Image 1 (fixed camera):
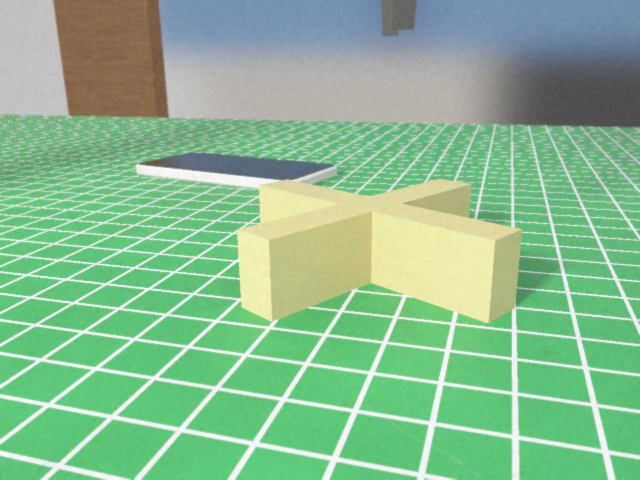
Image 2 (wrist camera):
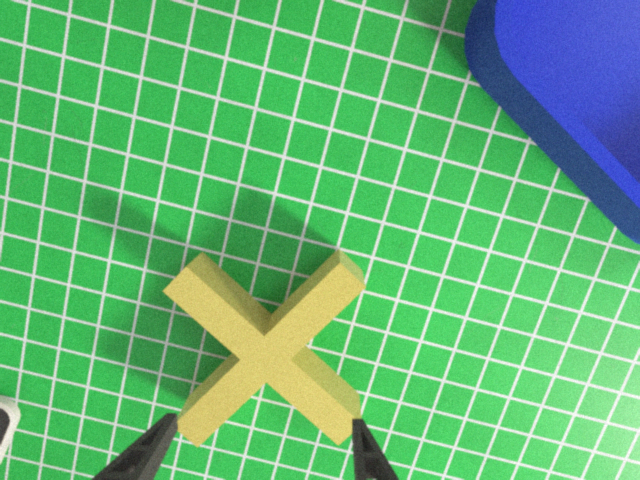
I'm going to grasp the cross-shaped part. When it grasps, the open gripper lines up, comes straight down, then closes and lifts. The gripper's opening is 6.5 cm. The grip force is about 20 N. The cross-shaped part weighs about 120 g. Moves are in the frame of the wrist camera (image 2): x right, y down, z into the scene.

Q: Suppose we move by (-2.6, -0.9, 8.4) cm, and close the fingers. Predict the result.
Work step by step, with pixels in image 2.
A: Open fingertips: (175, 345) and (293, 348)
Their height above the table: 1.5 cm
Way in: a finger hits the cross-shaped part at (298, 368).
Answer: A finger hits the cross-shaped part on the way in.
